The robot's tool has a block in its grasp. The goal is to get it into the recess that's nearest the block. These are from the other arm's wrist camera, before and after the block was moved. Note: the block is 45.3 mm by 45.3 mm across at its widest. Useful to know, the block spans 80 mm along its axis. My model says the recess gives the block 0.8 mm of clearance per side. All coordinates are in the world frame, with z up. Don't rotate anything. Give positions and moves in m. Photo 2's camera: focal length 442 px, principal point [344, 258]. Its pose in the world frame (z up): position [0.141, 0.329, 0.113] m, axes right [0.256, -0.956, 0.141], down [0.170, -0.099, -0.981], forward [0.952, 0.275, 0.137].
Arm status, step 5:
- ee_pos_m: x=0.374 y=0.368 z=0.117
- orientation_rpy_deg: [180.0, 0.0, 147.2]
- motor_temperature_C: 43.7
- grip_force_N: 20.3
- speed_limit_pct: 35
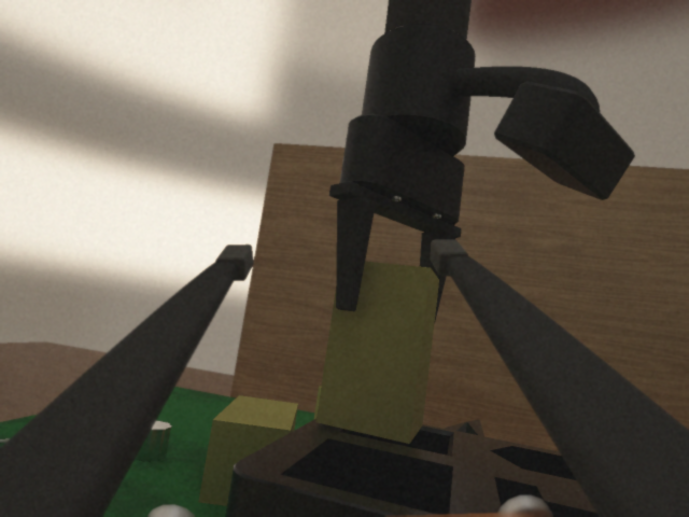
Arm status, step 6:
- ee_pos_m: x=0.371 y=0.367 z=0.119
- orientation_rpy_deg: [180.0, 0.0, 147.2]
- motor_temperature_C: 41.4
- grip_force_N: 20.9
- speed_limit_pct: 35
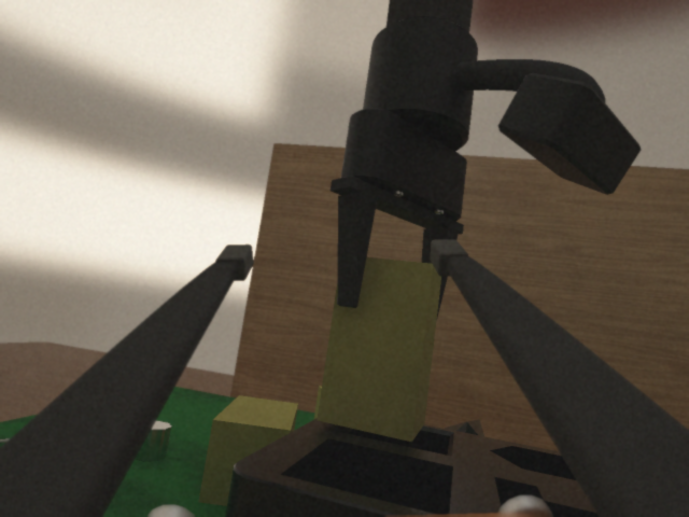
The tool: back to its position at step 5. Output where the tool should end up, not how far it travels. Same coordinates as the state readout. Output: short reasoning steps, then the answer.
Now at x=0.371 y=0.367 z=0.119
Move by x=0.003 y=0.001 z=-0.002
x: 0.371 + 0.003 = 0.374
y: 0.367 + 0.001 = 0.368
z: 0.119 - 0.002 = 0.117
=> x=0.374 y=0.368 z=0.117

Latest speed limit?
35%
